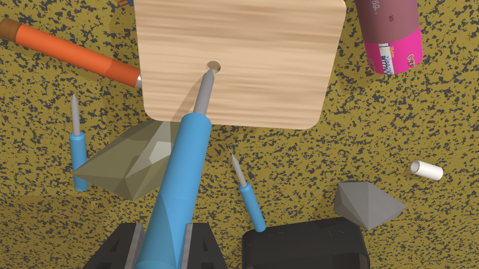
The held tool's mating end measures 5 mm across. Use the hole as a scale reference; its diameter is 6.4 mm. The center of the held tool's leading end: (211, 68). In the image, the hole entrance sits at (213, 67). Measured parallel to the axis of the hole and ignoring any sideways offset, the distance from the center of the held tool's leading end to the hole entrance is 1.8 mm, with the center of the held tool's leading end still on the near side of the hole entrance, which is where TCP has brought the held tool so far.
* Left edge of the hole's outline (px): (206, 66)
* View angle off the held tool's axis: 32°
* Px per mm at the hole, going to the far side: 2.0
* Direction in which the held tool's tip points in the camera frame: [0.08, -0.65, 0.76]
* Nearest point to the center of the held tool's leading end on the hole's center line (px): (213, 69)
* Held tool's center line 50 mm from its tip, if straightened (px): (202, 139)

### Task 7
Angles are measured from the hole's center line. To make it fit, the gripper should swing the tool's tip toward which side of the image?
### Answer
Left

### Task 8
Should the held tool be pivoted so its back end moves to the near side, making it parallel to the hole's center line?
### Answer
Yes

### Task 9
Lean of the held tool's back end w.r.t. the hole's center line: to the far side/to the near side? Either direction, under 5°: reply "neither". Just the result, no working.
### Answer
neither
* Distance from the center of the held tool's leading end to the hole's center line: 1.0 mm
